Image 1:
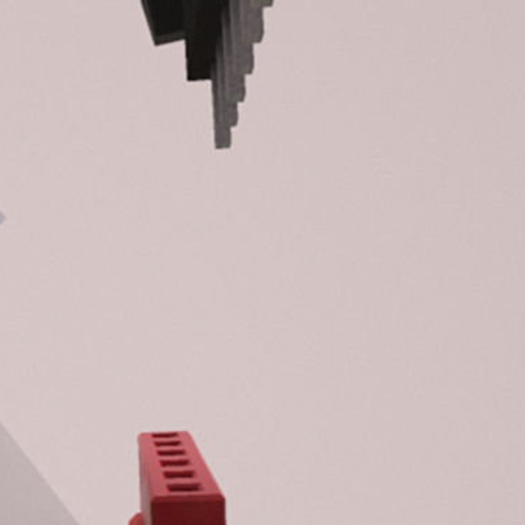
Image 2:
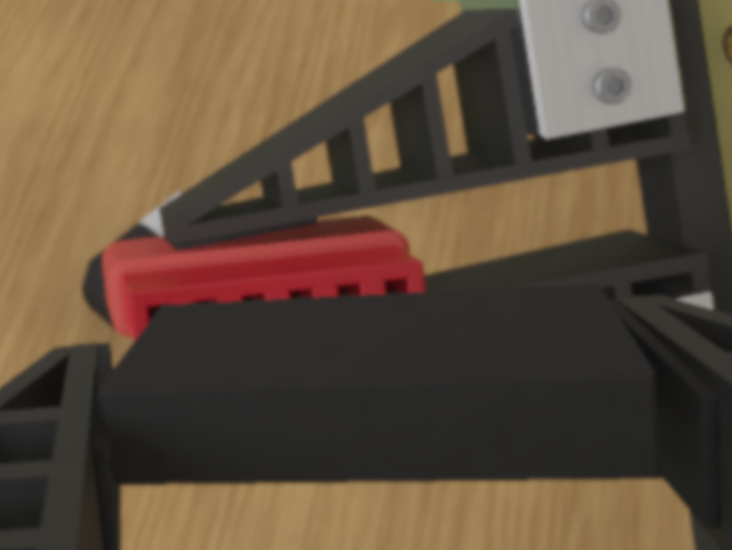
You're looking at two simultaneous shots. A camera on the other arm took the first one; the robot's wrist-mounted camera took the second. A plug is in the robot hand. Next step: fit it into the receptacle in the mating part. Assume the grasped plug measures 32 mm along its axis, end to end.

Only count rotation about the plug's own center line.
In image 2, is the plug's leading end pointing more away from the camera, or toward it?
away
